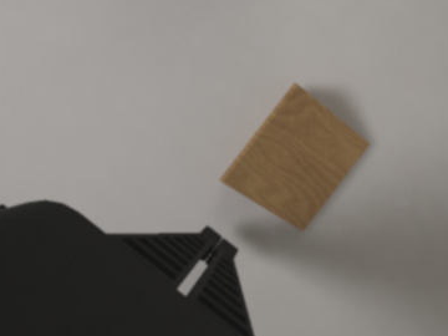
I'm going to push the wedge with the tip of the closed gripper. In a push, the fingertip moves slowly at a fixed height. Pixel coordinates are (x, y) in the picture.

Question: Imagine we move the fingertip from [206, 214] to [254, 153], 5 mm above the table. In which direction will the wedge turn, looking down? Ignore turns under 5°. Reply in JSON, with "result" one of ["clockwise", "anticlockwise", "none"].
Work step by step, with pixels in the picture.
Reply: In the picture, it goes mostly up.
The center of mass is at [289, 152].
The push's line passes left of the center of mass.
Pushing up, left of the center of mass, turns it clockwise.
Answer: {"result": "clockwise"}
